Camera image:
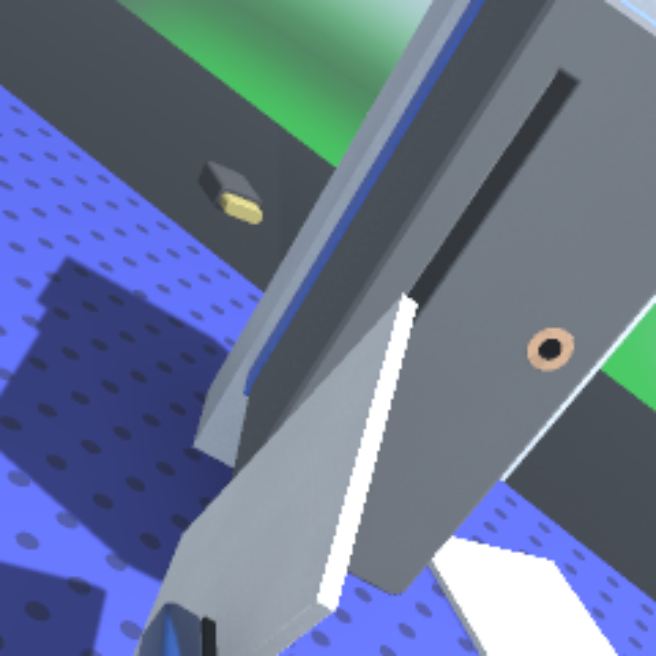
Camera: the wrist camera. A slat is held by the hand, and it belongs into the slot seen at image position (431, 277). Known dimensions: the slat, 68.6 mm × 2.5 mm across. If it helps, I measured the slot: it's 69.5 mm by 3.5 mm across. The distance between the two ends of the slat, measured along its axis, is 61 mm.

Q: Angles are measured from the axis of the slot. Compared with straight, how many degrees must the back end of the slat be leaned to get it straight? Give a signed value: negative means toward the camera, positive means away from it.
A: -12.1°

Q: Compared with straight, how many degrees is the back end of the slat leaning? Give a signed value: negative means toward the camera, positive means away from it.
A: +12.1°

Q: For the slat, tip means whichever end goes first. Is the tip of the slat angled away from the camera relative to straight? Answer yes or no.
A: no

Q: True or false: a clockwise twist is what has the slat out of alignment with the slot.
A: True

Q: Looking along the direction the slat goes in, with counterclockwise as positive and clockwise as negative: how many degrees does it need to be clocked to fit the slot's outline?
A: 5.1°

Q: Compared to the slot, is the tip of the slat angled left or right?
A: Right.

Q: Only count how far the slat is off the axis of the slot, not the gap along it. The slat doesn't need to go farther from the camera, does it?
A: No, it doesn't.

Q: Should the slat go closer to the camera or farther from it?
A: Closer

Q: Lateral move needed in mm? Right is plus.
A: 24.8 mm

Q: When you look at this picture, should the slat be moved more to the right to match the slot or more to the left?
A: right
